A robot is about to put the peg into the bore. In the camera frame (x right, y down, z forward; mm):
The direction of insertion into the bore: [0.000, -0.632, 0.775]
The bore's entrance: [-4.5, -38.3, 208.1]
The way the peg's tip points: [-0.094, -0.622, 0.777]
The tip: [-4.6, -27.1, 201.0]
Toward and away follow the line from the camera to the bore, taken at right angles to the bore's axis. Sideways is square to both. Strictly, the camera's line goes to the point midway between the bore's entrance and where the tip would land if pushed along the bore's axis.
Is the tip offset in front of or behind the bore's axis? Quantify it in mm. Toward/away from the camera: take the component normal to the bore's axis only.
behind, 4.2 mm

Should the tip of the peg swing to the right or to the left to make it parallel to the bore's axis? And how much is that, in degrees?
right, 5°

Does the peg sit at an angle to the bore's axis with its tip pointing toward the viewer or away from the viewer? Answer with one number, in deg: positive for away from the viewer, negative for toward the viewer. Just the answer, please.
1
